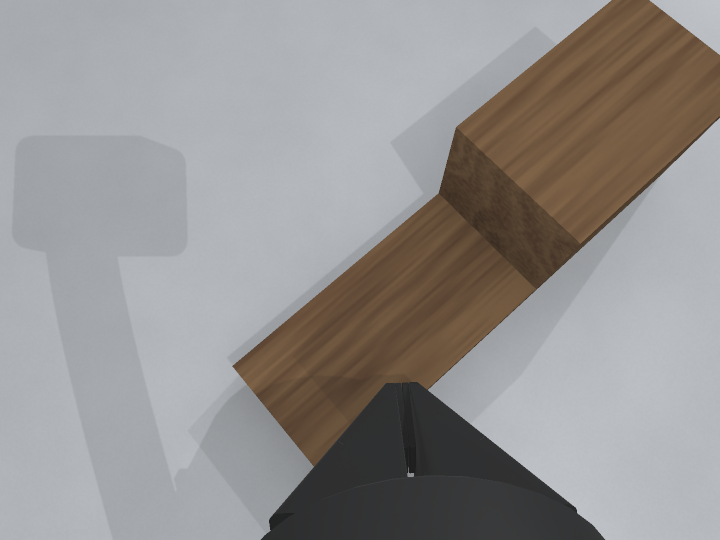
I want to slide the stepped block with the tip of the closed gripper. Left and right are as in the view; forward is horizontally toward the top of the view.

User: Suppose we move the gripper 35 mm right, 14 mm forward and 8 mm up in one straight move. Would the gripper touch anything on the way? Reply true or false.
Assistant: false
